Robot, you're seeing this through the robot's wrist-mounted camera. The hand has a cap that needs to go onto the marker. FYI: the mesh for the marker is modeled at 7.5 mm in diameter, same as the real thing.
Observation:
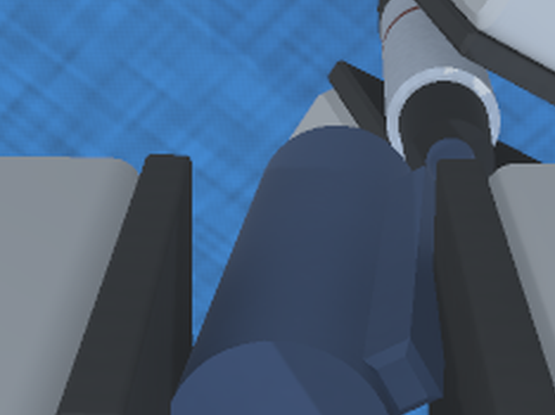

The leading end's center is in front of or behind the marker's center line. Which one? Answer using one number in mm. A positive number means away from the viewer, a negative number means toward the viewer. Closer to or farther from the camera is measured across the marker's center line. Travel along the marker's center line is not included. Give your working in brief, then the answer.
Leading end at (338,201), marker at (455,189)
Gap along the axis ≈ 7.2 mm
Pushed straight on, it lands at (339,167)
Its miss has a component of 31.1 px toward the viewer
Scale that way ≈ 13.1 px/mm
Offset = 31.1 / 13.1 = 2.4 mm
Final answer: -2.4
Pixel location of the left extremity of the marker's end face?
(440,191)
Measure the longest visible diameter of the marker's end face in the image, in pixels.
31
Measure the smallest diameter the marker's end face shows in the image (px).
29
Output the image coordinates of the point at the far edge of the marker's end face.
(456,204)
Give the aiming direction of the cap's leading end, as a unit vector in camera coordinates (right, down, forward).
[0.10, -0.24, 0.97]
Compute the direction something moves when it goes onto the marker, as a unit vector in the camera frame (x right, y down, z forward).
[0.03, -0.24, 0.97]
